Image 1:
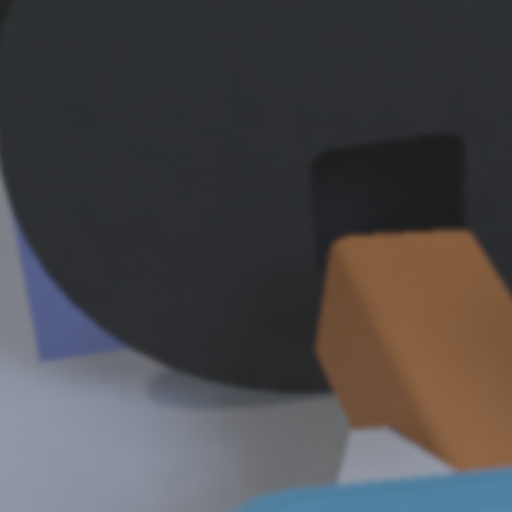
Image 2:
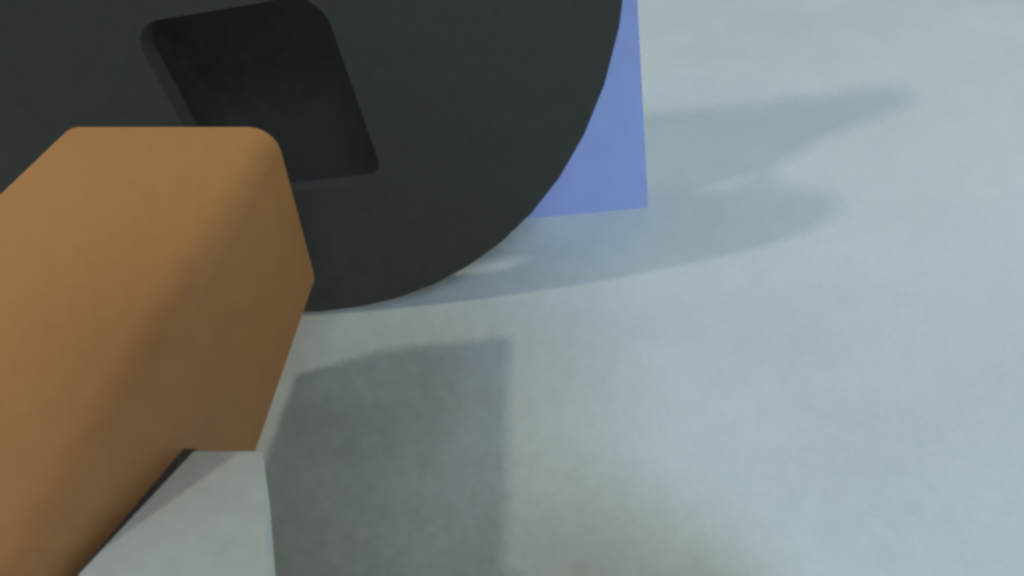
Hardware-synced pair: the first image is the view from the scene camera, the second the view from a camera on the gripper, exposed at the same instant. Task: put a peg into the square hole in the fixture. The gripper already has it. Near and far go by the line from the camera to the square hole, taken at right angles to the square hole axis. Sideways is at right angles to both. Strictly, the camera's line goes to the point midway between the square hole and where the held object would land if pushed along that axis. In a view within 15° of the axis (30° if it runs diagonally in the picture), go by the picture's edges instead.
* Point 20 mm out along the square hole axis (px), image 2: (212, 170)
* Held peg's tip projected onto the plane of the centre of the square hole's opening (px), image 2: (258, 143)

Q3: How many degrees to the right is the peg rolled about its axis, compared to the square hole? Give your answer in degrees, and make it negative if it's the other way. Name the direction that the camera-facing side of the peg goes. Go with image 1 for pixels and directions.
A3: 10

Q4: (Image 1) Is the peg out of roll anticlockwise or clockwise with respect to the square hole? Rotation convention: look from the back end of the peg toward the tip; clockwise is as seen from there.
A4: Clockwise
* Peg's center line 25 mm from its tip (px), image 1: (436, 373)
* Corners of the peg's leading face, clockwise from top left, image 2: (53, 126), (274, 126), (318, 291), (137, 291)
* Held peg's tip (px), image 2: (199, 217)
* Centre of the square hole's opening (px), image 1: (390, 208)
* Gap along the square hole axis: 22.4 mm
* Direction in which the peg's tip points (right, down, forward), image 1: [-0.27, -0.56, 0.79]
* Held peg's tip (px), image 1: (394, 296)
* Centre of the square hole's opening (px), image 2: (265, 108)

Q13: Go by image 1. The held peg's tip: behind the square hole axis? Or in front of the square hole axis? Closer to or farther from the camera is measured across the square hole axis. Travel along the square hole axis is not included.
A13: Behind

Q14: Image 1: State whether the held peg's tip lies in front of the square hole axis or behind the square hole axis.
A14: Behind

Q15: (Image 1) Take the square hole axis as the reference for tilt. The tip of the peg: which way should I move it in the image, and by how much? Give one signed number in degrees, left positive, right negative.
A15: -5°
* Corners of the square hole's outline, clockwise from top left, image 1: (307, 151), (466, 128), (468, 261), (317, 284)

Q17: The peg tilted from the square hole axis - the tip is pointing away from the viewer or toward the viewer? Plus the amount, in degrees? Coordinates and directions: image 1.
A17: 3 degrees toward

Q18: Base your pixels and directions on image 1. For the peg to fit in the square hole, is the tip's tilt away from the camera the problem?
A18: No
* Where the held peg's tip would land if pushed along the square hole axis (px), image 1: (371, 235)
